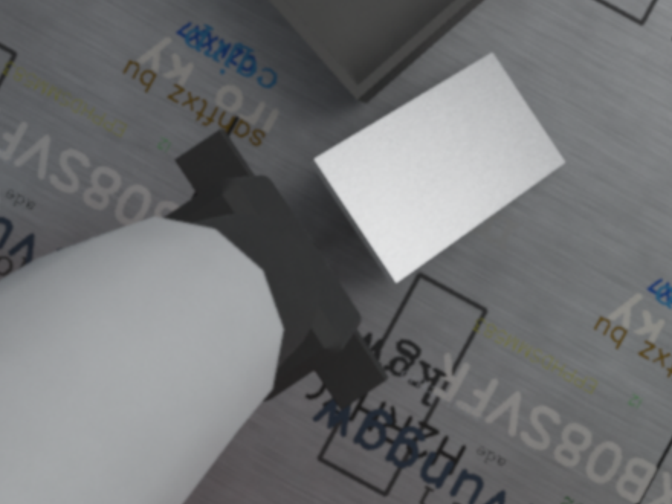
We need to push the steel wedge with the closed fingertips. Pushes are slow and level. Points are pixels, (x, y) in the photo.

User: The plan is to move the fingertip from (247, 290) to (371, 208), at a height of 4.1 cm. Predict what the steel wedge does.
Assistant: It slides along with almost no turn.
